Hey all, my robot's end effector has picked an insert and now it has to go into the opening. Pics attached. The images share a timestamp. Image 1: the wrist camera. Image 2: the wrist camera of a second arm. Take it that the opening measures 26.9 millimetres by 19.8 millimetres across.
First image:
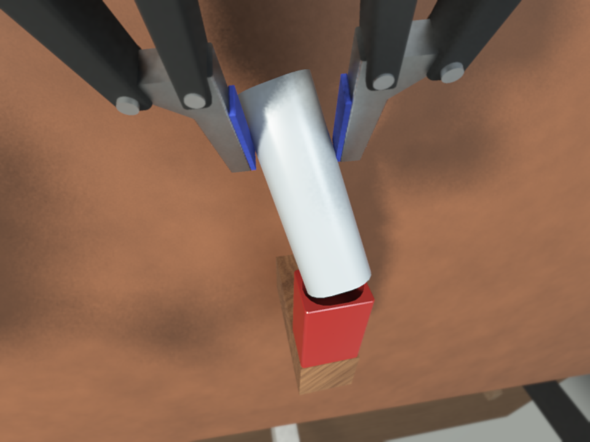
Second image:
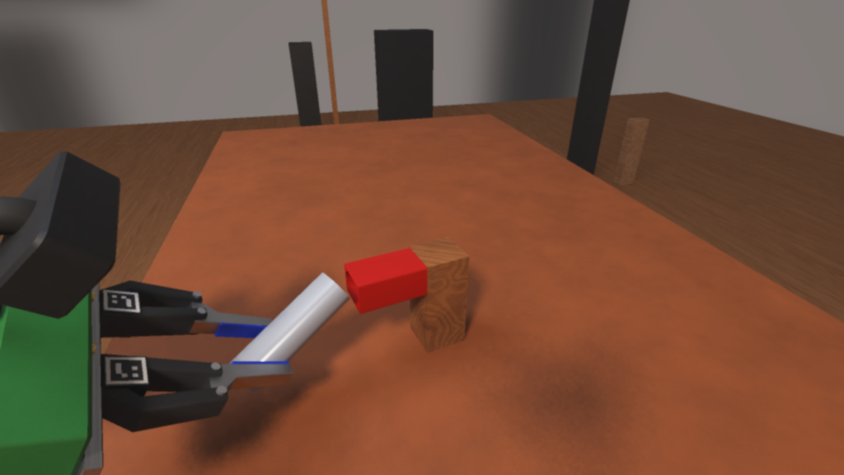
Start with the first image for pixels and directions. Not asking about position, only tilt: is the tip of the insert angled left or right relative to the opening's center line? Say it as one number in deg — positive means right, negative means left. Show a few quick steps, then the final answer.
Tip at (338, 280)
50 mm back along its center line: (297, 159)
If it were straight, that would be at (356, 172)
The difference has a component of 64.6 px left
At about 3.1 px/mm, that's 64.6 / 3.1 = 20.8 mm
Its back end leans asin(20.8 / 50) = 25° that way, so its tip points right
Answer: 25

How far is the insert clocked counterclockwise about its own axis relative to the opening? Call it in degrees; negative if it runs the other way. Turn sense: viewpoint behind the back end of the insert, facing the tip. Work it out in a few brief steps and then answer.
Across its tip, its midline runs from (307, 290) to (370, 271)
Matched to the opening, that would run from (307, 292) to (368, 269)
So it's rolled about 9° clockwise
Answer: -9

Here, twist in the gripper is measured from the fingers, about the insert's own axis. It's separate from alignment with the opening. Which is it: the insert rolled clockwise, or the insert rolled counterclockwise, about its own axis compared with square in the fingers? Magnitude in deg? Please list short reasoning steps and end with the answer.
Across its tip, its midline runs from (307, 290) to (370, 271)
Square in the fingers, that would run from (307, 290) to (369, 270)
So it's rolled about 1° clockwise
Answer: 1° clockwise

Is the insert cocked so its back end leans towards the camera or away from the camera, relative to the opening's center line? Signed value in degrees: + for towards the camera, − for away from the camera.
-20

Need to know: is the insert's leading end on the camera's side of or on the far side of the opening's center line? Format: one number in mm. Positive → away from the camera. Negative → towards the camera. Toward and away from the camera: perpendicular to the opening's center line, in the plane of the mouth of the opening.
-5.6

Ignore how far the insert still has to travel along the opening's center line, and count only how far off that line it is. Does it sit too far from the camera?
No.
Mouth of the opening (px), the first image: (333, 284)
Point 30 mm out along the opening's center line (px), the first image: (340, 233)
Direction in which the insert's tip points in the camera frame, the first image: [0.32, 0.91, 0.26]
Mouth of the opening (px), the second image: (351, 288)
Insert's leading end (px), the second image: (336, 285)
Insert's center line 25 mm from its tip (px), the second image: (307, 314)
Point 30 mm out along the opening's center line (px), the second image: (306, 300)
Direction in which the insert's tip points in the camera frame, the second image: [0.66, -0.69, 0.29]
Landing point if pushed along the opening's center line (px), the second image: (351, 281)
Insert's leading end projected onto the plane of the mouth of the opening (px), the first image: (335, 296)

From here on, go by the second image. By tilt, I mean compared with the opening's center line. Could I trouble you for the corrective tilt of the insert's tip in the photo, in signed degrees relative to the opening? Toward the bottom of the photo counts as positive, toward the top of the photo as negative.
+31°

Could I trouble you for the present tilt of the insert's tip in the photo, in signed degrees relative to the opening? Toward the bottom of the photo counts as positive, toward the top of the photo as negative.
-31°

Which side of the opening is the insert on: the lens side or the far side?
the lens side
